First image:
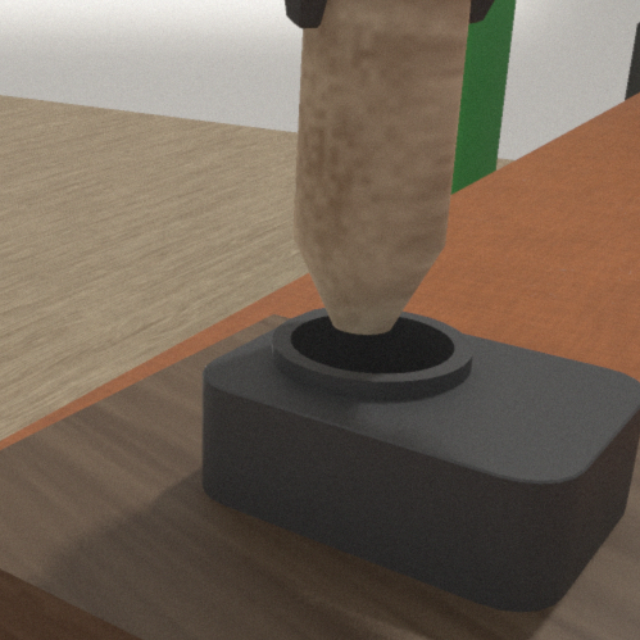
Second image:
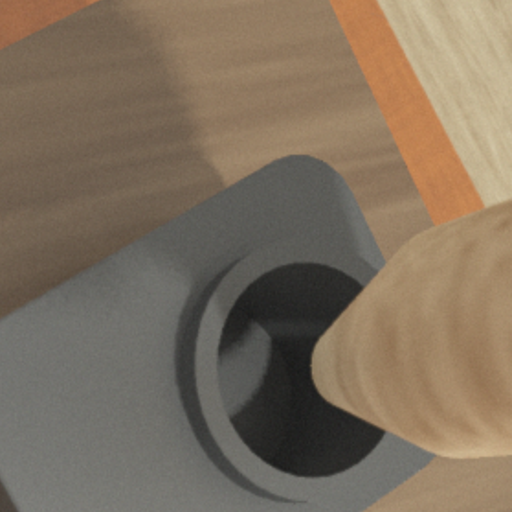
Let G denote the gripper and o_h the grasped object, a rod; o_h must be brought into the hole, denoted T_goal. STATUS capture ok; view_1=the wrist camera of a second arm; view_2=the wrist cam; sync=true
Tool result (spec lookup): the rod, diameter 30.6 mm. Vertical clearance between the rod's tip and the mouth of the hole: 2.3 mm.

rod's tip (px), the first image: [362, 324]
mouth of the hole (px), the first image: [371, 341]
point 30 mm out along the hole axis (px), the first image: [382, 198]
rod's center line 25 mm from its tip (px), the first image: [371, 206]
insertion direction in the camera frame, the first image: [-0.01, 0.91, 0.41]
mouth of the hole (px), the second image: [311, 370]
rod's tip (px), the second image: [344, 366]
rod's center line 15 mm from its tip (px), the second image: [436, 346]
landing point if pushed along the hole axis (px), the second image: [332, 369]
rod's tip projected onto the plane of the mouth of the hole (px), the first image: [361, 335]
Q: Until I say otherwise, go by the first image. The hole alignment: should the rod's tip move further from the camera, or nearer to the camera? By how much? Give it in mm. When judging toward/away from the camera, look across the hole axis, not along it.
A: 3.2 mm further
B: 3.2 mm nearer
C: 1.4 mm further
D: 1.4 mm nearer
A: B
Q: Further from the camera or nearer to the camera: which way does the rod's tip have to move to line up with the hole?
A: nearer
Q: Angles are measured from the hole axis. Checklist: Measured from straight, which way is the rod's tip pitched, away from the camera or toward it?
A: The tip is pitched 2° toward the camera.
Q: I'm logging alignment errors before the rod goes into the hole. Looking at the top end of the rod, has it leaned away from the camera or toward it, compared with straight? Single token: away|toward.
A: away
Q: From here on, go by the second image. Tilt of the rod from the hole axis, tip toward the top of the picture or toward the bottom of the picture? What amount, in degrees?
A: 2 deg up
